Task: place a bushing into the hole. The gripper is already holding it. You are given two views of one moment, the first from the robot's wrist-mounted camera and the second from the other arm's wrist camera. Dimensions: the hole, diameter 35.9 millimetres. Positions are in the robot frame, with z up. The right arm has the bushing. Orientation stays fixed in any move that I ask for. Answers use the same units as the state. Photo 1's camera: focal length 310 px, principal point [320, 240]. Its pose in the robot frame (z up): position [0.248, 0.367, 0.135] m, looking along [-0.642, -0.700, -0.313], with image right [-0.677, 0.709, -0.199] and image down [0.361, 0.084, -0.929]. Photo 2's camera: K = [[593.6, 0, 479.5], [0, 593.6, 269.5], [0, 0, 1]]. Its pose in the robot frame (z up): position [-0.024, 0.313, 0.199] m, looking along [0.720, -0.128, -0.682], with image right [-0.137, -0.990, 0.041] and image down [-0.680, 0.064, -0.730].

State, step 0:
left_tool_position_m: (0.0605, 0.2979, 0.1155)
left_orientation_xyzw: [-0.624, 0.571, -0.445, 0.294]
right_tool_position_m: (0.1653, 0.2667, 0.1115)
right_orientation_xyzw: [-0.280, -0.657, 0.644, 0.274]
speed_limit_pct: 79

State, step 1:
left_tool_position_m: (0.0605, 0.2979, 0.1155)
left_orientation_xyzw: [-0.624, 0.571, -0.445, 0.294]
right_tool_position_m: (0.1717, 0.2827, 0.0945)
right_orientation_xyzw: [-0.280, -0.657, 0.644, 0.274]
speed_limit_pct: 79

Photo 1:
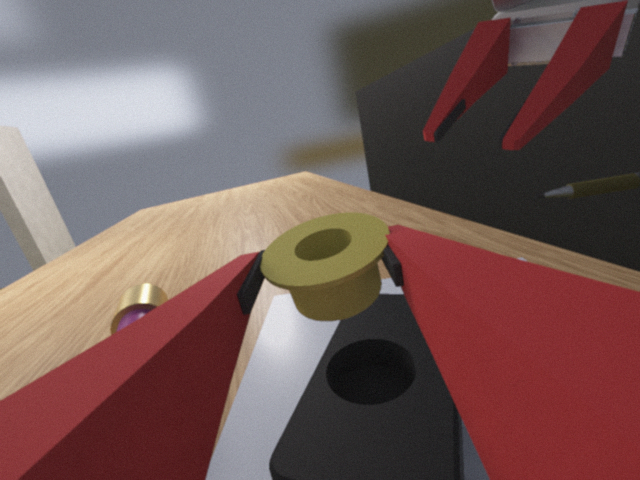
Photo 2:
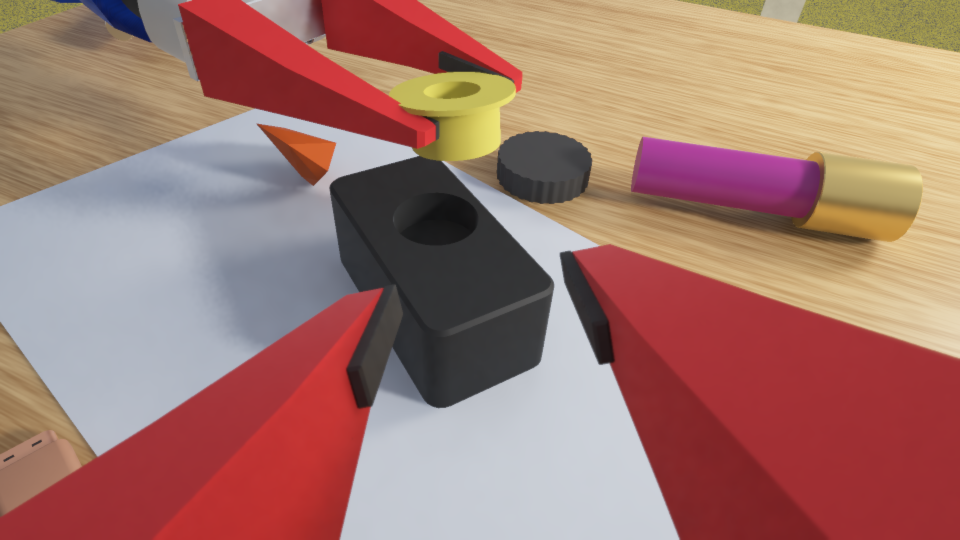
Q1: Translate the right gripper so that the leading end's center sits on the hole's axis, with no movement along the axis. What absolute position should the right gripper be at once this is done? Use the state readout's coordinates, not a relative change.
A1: (0.1705, 0.2908, 0.0945)
